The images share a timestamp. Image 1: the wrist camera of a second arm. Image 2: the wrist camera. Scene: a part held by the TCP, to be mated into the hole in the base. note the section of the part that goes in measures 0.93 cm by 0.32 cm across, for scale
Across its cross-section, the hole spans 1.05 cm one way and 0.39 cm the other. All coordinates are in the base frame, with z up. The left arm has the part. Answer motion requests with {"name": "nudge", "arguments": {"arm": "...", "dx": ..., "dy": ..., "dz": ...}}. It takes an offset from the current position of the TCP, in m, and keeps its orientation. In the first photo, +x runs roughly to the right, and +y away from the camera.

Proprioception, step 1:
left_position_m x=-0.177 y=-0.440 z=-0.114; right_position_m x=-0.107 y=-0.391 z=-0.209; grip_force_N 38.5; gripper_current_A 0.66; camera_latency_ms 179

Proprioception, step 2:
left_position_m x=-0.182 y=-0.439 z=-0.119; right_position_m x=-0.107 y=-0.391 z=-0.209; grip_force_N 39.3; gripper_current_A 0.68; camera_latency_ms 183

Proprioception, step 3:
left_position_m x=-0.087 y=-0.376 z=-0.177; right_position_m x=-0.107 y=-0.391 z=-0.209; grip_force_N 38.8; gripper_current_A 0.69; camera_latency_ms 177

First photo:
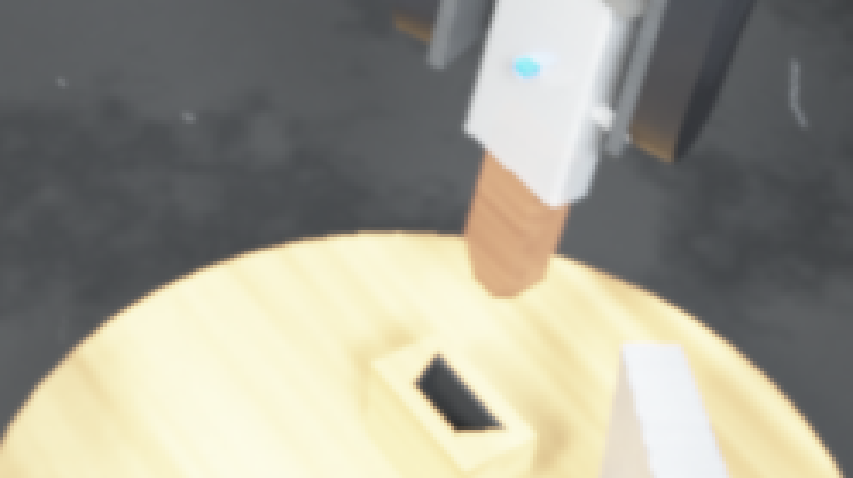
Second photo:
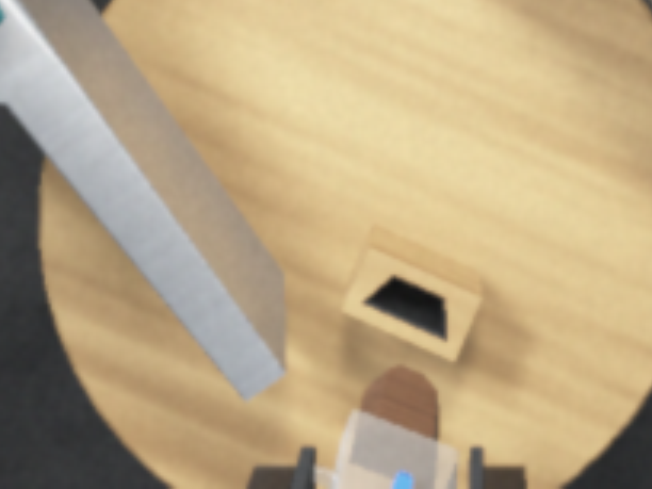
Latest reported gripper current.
0.69 A
